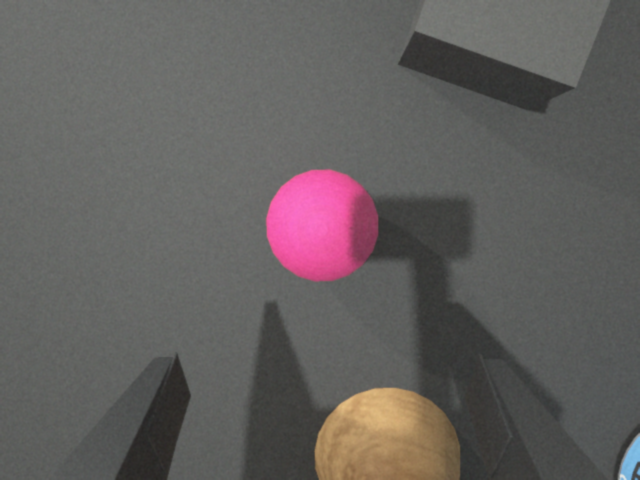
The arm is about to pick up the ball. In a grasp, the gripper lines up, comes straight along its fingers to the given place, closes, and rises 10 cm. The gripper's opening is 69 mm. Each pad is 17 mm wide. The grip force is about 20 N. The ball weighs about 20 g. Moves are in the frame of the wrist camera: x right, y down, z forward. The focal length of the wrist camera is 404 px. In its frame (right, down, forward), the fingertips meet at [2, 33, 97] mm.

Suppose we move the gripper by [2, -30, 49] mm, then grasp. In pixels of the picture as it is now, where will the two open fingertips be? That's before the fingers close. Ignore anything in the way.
[235, 247] and [425, 248]

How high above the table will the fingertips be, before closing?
19 mm

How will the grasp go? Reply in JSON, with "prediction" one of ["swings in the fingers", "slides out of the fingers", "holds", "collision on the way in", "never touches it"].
{"prediction": "holds"}

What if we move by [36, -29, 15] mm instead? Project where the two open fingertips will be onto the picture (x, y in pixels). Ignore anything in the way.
[331, 253] and [581, 253]
